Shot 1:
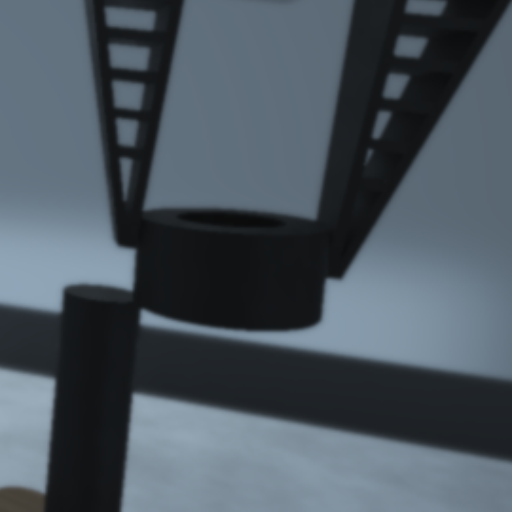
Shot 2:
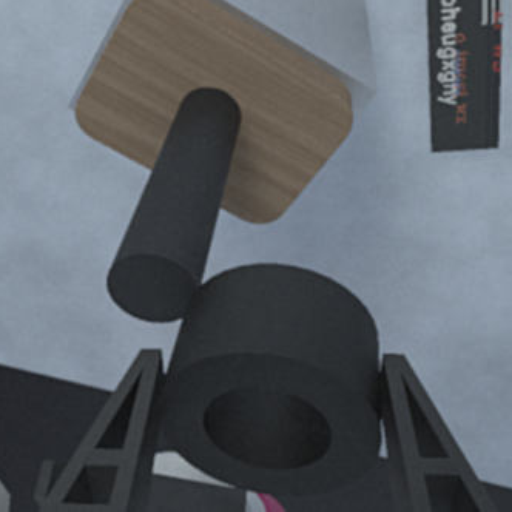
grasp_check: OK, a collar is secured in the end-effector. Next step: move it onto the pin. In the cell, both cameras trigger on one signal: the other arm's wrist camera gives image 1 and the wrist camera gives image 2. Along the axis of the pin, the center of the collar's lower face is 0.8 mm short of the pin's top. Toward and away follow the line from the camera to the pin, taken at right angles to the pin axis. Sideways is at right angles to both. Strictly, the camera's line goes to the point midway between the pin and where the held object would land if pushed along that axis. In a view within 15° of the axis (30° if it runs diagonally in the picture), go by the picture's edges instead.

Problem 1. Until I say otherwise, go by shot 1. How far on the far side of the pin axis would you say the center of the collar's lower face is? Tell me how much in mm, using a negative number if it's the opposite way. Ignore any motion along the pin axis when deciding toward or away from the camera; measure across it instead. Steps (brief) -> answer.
Shot 1: leading end at (223, 307), pin at (102, 292)
Shot 2: leading end at (279, 335), pin at (151, 289)
Let g be the gap along the axis, d the offset away from shot 1's camera, and s the offset to the right in shot 1
s ≈ 22.8 mm
In shot 1 it looks -0.3 mm out along the axis: 0.98 g + 0.21 d - 0.01 s = -0.3
In shot 2 it looks 0.8 mm out along the axis: 0.74 g - 0.67 d - 0.1 s = 0.8
Solving: g = 0.7 mm, d = -3.8 mm
=> -3.8

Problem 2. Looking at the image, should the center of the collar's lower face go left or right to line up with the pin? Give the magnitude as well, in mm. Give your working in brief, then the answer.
Leading end at (223, 307), pin at (102, 292)
Gap along the axis ≈ 0.8 mm
Pushed straight on, it lands at (222, 311)
Its miss has a component of 121.4 px right
Scale that way ≈ 5.32 px/mm
Offset = 121.4 / 5.32 = 22.8 mm
=> 22.8 mm left

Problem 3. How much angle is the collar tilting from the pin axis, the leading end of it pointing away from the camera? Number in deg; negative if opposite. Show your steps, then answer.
Leading end at (223, 307)
10 mm back along its center line: (227, 257)
If it were straight, that would be at (228, 257)
The difference has a component of 0.2 px closer to the camera
At about 0.87 px/mm, that's 0.2 / 0.87 = 0.2 mm
Its back end leans asin(0.2 / 10) = 1° that way, so its leading end points farther from the camera
=> 1

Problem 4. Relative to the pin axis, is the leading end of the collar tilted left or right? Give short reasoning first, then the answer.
Leading end at (223, 307)
10 mm back along its center line: (227, 257)
If it were straight, that would be at (228, 257)
The difference has a component of 1.8 px left
At about 5.7 px/mm, that's 1.8 / 5.7 = 0.3 mm
Its back end leans asin(0.3 / 10) = 2° that way, so its leading end points right
=> Right
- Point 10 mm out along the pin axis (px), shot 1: (106, 245)
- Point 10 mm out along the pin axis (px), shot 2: (136, 336)
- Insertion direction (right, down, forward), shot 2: [0.11, -0.47, 0.87]
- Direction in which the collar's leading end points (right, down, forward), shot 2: [0.14, -0.49, 0.86]
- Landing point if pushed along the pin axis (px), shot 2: (279, 331)

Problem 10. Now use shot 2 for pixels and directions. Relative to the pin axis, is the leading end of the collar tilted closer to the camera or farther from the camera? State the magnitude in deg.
1° closer
